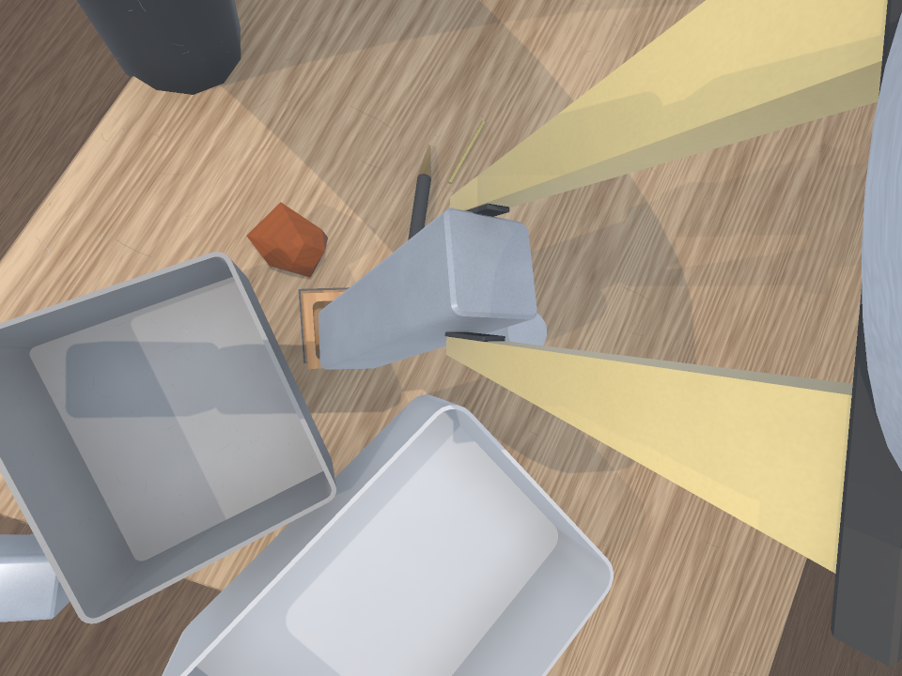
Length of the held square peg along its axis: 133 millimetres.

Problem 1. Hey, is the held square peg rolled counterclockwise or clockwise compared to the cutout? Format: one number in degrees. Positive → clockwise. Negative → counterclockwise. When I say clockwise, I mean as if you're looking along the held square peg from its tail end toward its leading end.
4.0
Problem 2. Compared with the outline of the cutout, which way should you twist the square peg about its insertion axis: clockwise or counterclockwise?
Twist it counterclockwise.
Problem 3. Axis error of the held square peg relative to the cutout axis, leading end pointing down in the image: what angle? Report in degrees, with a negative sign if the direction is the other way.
14.5
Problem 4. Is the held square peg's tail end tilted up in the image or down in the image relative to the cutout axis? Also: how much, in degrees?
Up, 14.5°
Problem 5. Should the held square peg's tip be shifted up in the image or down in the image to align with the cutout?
Up
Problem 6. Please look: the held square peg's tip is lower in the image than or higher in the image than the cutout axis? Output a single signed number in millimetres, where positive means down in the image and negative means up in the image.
5.2
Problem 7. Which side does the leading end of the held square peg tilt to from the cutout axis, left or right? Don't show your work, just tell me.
Left
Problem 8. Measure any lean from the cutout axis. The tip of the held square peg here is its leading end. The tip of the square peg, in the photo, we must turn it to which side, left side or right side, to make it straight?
right
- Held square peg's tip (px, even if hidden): [348, 339]
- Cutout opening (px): [344, 329]
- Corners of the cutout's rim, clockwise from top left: [312, 301], [372, 299], [375, 356], [316, 360]
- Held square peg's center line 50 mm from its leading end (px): [384, 321]
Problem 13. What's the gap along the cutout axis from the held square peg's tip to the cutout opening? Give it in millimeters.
Can't tell exactly from nearly end-on: about 1 to 28 mm. A side view would help.
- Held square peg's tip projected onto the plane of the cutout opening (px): [347, 338]
